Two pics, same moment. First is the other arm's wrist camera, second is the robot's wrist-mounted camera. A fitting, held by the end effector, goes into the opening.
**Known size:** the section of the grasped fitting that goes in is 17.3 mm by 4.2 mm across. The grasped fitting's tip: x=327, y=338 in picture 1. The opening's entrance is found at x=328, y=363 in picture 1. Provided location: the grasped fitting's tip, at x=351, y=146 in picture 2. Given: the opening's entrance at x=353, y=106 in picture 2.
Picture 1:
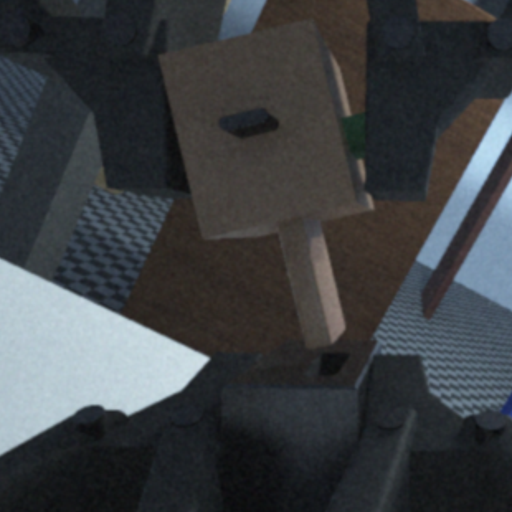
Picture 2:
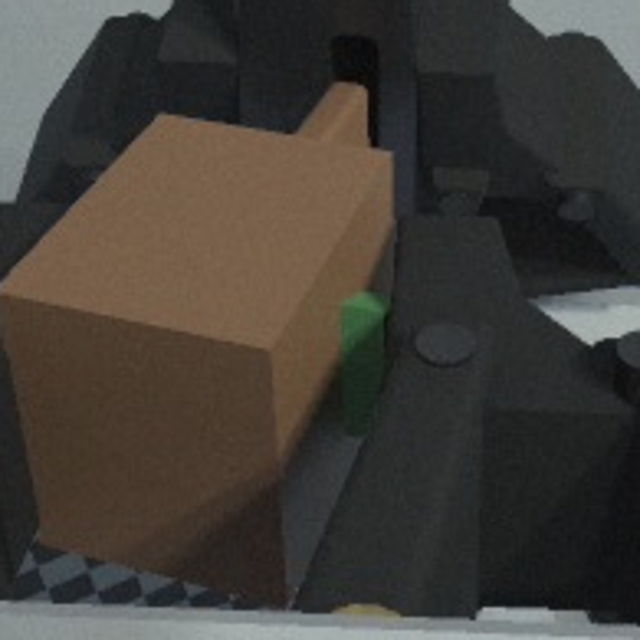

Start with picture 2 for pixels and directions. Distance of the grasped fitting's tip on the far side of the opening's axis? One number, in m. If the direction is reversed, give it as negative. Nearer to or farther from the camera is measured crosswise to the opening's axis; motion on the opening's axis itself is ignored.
0.002
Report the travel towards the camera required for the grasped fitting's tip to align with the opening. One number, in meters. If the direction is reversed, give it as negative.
0.002
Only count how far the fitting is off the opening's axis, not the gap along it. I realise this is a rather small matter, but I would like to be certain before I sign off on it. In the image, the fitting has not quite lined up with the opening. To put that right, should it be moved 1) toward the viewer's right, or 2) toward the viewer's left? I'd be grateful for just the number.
2
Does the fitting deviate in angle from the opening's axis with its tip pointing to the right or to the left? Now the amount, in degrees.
Right, 13°
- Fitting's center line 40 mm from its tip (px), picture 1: x=271, y=108
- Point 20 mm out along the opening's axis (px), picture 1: x=328, y=249
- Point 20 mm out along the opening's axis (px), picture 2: x=331, y=208
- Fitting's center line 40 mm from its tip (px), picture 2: x=189, y=389
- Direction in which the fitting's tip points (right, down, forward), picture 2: [0.27, -0.43, 0.86]
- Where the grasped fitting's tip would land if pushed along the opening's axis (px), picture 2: x=356, y=124
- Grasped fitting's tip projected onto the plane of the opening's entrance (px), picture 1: x=327, y=366
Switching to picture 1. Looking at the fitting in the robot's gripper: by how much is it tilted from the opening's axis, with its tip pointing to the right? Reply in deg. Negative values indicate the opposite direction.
13
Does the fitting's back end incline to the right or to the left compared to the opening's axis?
Left
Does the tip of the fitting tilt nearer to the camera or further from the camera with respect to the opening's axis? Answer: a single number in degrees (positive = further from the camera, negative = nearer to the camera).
-2
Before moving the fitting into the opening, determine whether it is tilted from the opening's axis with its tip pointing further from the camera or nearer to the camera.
Nearer
